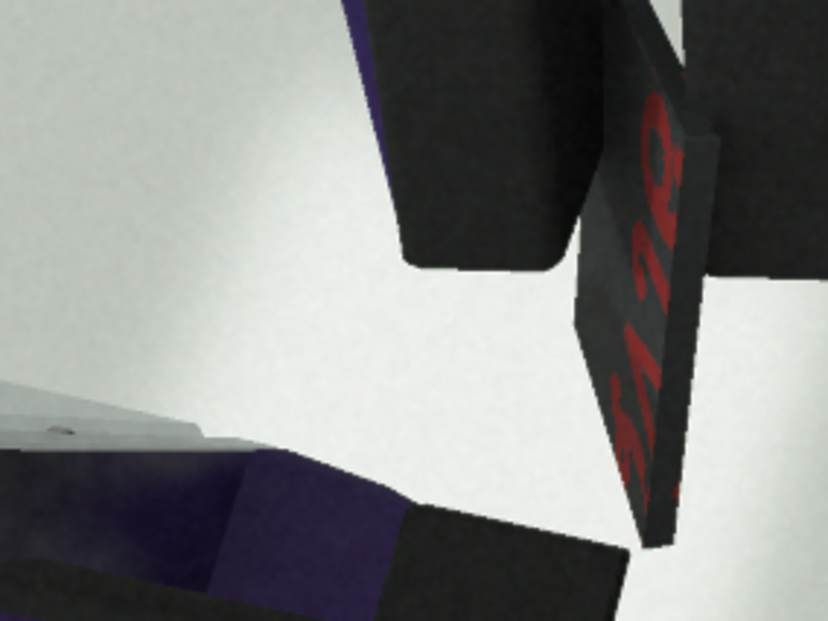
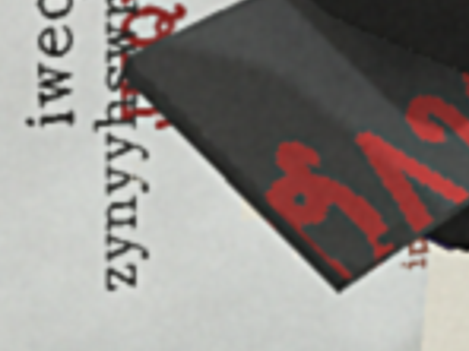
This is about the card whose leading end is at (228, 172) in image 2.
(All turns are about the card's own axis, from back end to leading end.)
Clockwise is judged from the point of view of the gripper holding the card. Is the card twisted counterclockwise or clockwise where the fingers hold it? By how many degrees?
22.1 deg counterclockwise
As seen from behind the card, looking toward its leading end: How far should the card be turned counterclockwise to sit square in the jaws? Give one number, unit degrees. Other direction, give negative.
-22.1
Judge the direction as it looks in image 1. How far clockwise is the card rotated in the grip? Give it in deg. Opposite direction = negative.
-22.1
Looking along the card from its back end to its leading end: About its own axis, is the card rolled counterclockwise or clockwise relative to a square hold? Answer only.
Counterclockwise
